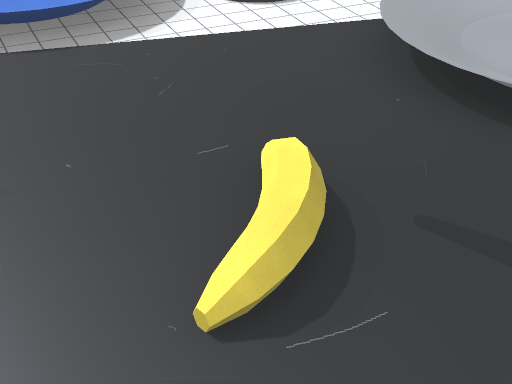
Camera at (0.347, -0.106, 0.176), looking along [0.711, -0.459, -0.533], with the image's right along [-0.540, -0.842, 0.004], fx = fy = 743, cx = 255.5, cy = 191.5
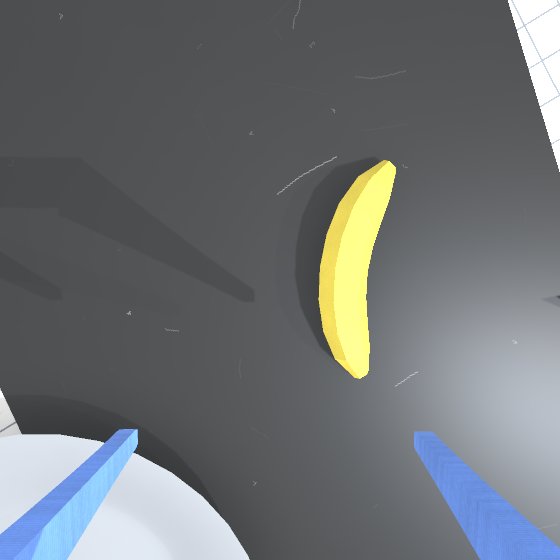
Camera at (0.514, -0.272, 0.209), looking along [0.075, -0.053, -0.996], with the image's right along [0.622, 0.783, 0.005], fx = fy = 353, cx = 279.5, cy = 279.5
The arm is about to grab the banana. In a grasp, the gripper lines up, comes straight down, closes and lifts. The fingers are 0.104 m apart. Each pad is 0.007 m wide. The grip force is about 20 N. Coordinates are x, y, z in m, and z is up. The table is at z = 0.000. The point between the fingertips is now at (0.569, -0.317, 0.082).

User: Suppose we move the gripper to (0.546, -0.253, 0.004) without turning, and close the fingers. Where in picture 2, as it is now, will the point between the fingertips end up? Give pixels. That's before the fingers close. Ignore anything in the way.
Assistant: (338, 271)

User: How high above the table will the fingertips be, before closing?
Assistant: 0.004 m

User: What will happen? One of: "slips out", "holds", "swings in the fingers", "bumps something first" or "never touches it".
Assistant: holds

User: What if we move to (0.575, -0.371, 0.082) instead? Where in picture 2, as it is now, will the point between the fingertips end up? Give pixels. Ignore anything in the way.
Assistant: (176, 534)

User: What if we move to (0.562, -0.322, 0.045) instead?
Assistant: (258, 391)
